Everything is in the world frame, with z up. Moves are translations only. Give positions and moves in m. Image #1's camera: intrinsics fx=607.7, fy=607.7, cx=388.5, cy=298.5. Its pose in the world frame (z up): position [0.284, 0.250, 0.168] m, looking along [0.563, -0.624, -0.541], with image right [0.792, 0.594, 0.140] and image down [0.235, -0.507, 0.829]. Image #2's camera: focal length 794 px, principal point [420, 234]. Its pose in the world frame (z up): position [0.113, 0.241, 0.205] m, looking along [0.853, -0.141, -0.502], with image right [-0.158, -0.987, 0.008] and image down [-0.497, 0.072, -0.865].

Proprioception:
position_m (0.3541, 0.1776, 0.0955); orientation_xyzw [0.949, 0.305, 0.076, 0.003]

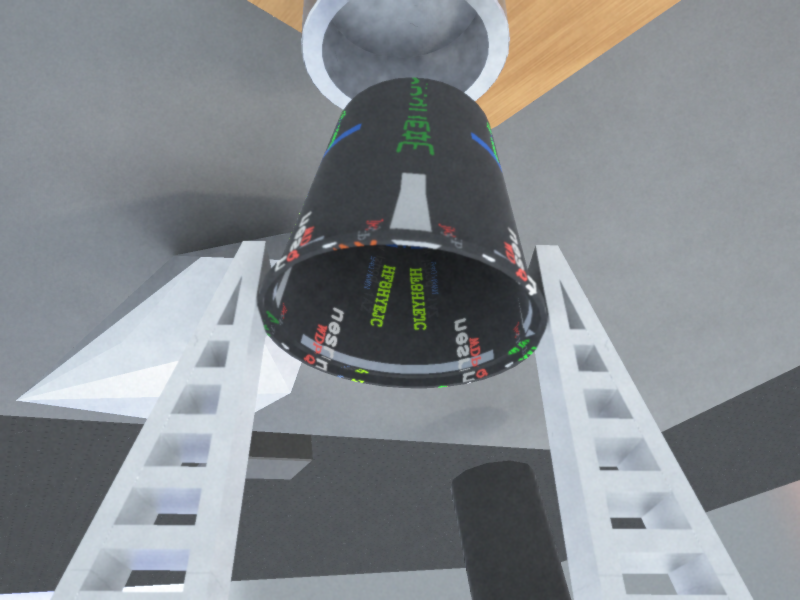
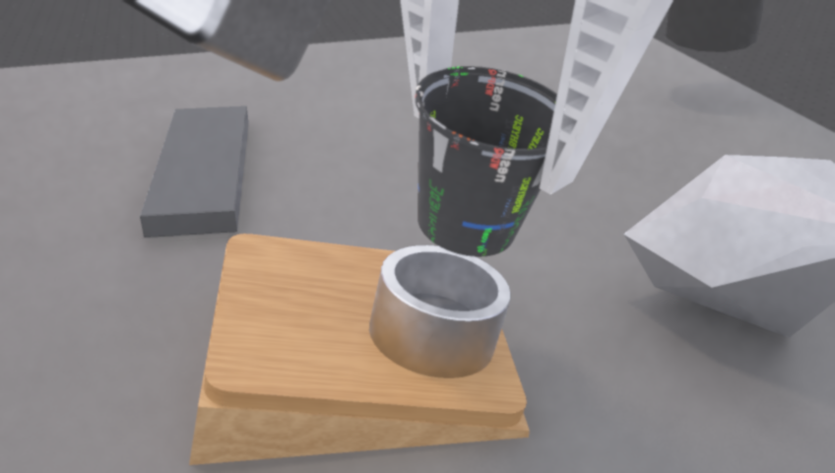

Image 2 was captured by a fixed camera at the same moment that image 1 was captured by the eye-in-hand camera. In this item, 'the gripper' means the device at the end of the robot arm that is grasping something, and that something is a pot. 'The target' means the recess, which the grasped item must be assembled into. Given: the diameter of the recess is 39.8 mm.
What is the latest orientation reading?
[0.949, 0.305, 0.076, 0.003]
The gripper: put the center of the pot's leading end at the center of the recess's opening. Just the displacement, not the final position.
(-0.0043, 0.0076, -0.0206)
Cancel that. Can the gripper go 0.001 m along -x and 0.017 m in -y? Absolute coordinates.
(0.3531, 0.1606, 0.0955)
